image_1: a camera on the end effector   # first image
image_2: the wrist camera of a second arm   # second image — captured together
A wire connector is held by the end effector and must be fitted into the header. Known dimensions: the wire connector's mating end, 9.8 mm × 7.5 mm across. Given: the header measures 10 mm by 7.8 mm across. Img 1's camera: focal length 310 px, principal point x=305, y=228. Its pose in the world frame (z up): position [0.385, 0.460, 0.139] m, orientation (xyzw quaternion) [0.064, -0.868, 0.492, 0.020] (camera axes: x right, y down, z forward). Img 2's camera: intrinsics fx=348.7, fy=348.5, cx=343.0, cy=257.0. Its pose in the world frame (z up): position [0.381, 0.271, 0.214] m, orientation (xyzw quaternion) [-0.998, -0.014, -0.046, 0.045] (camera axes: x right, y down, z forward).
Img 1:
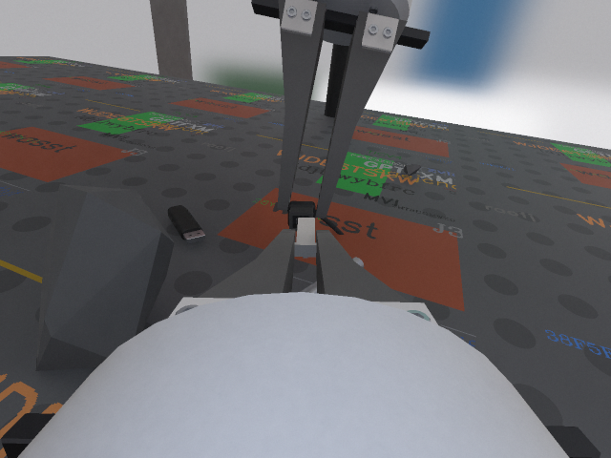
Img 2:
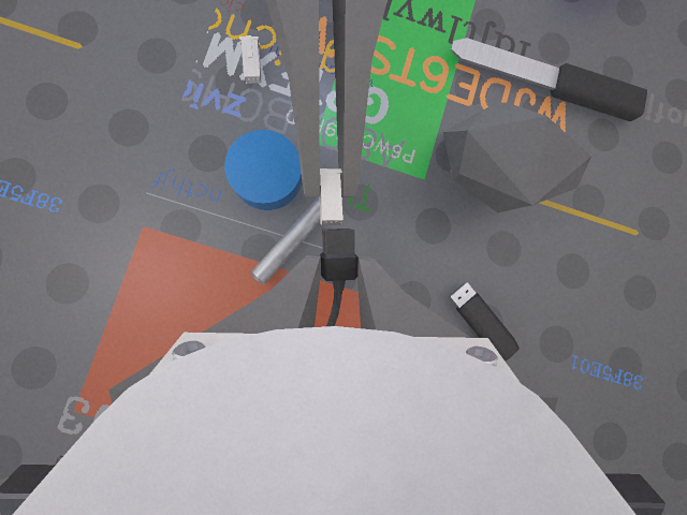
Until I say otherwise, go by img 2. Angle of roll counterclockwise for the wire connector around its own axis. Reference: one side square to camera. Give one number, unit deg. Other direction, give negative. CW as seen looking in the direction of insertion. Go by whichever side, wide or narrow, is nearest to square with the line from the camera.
9
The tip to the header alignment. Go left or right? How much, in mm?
Right, 3 mm
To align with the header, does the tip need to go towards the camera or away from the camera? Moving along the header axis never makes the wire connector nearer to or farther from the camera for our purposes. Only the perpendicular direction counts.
Away
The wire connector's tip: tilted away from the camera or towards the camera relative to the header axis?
Towards
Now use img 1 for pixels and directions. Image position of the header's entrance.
x=301, y=222
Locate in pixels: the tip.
x=306, y=222
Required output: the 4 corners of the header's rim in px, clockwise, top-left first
x=292, y=215, x=309, y=215, x=309, y=228, x=292, y=228
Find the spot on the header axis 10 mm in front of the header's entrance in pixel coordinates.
x=300, y=227
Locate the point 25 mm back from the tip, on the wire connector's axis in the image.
x=305, y=250
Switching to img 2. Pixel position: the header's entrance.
x=338, y=229
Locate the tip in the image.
x=331, y=222
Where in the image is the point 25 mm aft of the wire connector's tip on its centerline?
x=329, y=173
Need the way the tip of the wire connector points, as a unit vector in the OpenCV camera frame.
[0.06, 0.98, -0.17]
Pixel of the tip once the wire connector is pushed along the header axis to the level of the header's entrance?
x=331, y=229
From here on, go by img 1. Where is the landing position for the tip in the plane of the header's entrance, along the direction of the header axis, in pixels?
x=306, y=220
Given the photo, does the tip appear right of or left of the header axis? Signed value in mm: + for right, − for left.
3
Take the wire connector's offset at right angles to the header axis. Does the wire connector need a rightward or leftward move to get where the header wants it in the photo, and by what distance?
Leftward, 3 mm
